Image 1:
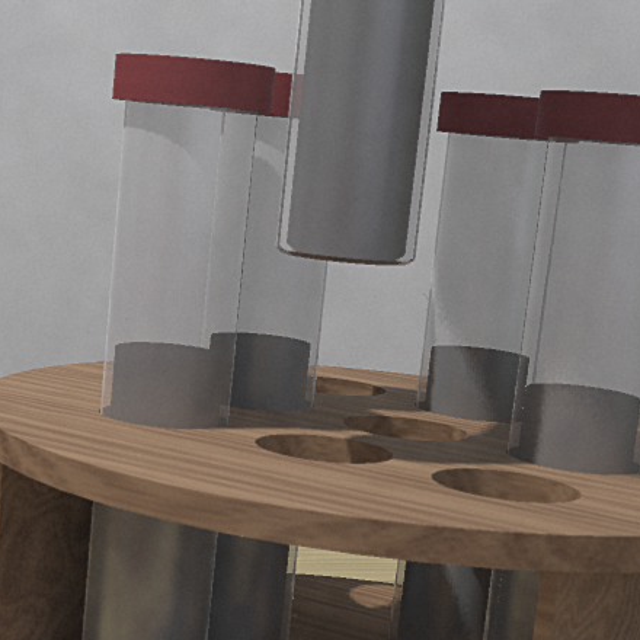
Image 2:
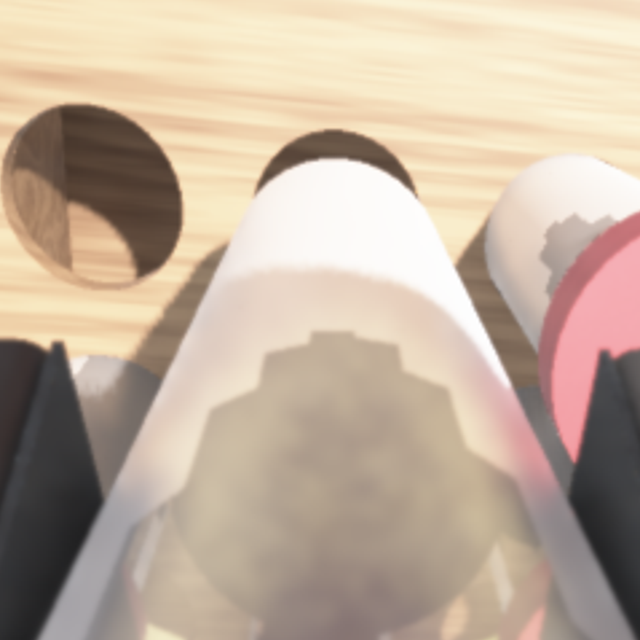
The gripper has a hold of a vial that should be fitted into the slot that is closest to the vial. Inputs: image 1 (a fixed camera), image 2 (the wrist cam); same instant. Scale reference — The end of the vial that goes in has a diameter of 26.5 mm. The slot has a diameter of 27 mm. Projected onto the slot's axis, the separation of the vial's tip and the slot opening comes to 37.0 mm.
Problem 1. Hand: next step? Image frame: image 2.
It's lined up and straight, so slide it straight in.
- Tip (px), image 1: [344, 258]
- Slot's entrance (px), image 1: [324, 448]
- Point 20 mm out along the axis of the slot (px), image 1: [335, 346]
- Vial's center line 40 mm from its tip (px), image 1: [368, 41]
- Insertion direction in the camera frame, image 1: [-0.09, 0.98, 0.19]
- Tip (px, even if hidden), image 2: [338, 271]
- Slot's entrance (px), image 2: [337, 222]
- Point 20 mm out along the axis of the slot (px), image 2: [338, 247]
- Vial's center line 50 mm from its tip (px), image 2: [340, 395]
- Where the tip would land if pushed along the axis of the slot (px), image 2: [337, 221]
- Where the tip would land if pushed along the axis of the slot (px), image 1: [324, 448]
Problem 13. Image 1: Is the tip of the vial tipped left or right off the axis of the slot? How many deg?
0°
